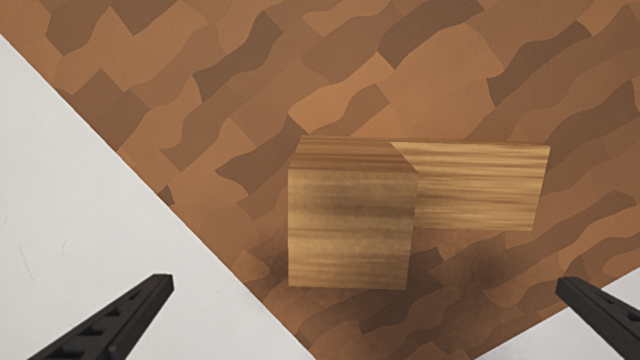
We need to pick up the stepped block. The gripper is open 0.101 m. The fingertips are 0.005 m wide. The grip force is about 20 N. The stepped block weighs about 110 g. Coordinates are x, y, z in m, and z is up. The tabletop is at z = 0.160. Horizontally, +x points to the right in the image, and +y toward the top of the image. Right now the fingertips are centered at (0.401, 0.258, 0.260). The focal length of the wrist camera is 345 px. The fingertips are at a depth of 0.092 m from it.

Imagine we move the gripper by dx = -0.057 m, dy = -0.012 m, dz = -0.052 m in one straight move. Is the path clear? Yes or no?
No
